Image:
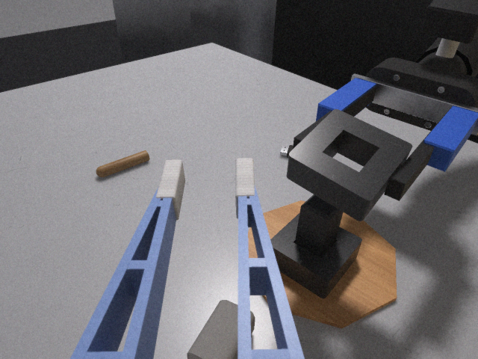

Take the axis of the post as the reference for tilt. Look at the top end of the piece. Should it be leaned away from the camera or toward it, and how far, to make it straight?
Away from the camera, 14 degrees
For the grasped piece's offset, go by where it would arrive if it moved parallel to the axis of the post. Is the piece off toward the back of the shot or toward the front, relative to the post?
Toward the front
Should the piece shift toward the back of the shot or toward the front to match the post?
Toward the back
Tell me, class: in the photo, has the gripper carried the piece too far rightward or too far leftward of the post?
It has carried it too far rightward.
